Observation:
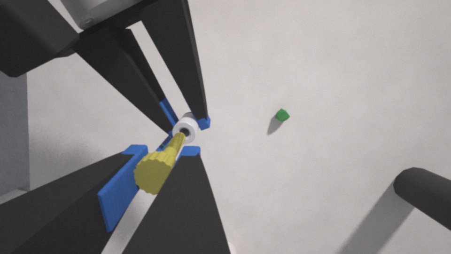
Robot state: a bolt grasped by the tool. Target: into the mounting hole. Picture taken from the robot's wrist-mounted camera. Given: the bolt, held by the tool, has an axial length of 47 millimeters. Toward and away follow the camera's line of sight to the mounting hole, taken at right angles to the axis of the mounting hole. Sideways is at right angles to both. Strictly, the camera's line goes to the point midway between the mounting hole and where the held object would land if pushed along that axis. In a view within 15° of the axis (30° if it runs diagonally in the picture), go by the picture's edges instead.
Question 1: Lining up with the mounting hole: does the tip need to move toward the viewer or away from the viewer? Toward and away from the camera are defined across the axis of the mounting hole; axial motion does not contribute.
away
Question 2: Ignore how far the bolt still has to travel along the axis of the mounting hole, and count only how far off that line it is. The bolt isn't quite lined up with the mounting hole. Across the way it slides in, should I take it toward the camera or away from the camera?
away
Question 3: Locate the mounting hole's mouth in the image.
(183, 133)
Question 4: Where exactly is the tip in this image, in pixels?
(180, 137)
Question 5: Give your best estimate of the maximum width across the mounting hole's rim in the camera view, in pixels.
11 px
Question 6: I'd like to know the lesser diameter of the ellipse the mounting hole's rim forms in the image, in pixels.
10 px
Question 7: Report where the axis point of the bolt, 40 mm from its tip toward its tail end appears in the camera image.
(160, 169)
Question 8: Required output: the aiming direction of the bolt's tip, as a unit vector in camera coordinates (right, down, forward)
[0.00, -0.33, 0.94]
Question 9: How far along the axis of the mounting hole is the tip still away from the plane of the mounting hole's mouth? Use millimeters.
21.6 mm
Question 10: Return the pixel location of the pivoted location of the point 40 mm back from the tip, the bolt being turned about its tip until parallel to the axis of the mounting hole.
(160, 169)
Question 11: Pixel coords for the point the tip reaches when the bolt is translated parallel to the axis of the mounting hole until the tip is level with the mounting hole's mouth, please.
(186, 126)
